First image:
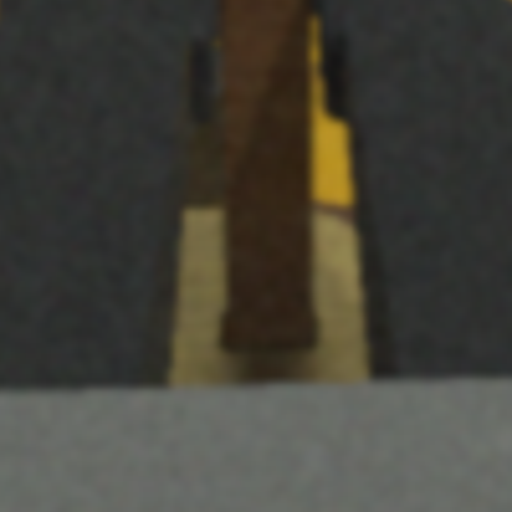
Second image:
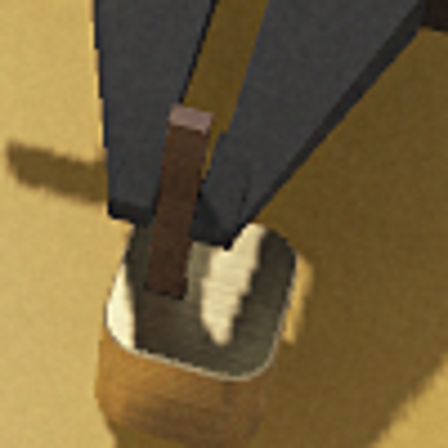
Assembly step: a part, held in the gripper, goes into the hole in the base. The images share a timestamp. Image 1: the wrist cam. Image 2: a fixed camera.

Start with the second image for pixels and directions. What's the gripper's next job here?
It's lined up and straight, so push it straight in.
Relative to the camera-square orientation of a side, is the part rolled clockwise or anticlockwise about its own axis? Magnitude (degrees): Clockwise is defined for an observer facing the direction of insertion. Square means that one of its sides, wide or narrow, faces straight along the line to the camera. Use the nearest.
Hard to tell from this view: somewhere between 17° clockwise and 16° anticlockwise. A closer look or another angle would help.
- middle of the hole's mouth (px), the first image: (269, 329)
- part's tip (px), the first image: (269, 326)
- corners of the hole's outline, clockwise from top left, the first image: (220, 308), (318, 306), (320, 350), (218, 353)
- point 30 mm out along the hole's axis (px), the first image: (266, 16)
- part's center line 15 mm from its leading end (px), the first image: (268, 173)
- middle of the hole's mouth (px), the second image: (166, 284)
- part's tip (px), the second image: (165, 284)
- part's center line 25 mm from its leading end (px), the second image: (175, 221)
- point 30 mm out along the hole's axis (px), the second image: (177, 208)
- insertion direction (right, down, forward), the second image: [0.07, 0.60, 0.80]
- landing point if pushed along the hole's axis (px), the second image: (165, 284)
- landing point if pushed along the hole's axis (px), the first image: (269, 328)
